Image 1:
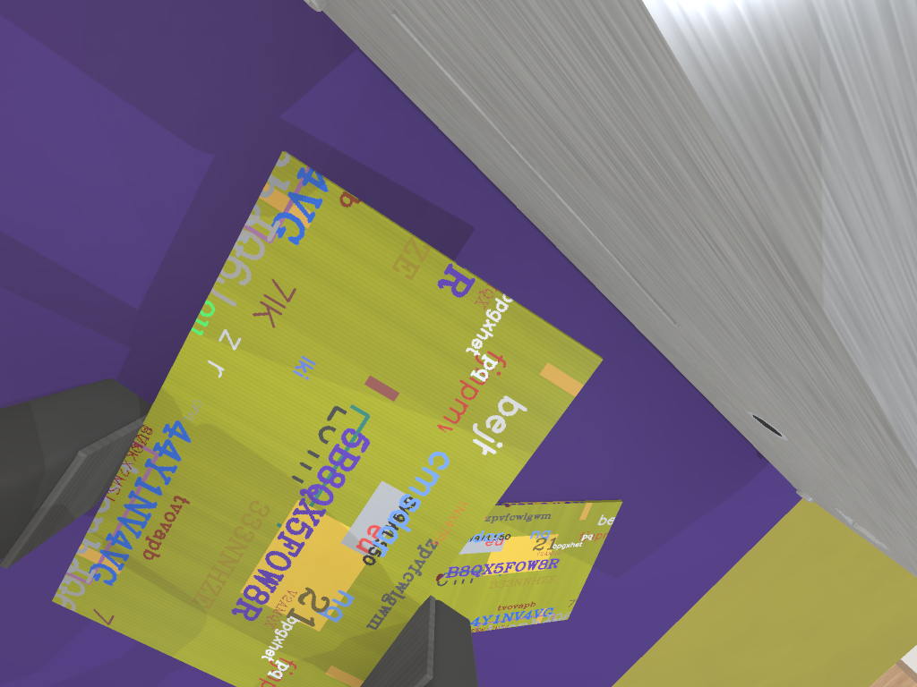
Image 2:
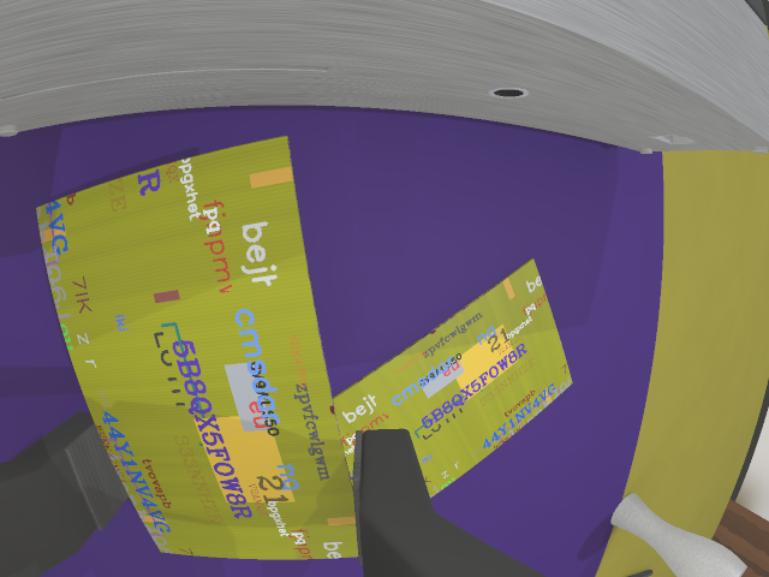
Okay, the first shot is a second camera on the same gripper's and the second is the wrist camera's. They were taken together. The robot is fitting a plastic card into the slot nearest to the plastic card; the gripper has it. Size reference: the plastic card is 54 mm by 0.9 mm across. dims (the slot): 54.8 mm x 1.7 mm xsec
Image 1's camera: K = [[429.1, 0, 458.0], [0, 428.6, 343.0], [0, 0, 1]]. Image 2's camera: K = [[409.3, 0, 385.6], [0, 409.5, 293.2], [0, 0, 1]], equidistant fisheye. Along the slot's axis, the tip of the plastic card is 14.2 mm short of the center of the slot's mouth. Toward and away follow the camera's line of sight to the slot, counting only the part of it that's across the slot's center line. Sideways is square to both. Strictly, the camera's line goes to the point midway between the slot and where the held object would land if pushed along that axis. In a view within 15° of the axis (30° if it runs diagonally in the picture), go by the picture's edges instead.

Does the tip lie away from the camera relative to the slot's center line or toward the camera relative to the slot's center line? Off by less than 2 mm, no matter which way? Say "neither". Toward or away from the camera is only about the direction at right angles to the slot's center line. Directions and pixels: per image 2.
Away

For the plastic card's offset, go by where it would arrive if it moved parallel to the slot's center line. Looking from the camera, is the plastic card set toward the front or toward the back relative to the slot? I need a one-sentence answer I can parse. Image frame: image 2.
It is set toward the back.

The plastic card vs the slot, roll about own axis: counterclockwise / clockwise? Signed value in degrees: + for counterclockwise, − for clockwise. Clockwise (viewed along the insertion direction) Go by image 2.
+19

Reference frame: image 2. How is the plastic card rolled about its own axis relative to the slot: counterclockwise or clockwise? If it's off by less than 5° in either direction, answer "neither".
Counterclockwise

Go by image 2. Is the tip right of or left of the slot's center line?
Left

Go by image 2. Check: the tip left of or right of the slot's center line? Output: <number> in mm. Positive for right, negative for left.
-1.7

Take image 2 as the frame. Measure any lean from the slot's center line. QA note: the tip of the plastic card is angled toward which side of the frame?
Left
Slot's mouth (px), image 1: (570, 208)
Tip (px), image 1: (452, 260)
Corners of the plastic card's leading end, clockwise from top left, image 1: (292, 155), (294, 157), (594, 352), (596, 353)
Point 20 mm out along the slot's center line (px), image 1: (465, 331)
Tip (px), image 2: (139, 171)
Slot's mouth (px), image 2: (151, 73)
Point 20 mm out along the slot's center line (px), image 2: (149, 202)
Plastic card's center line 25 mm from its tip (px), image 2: (165, 313)
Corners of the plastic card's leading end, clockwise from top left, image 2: (40, 205), (278, 136), (279, 137), (43, 205)
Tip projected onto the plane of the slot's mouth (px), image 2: (140, 92)
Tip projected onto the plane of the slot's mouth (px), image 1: (517, 180)
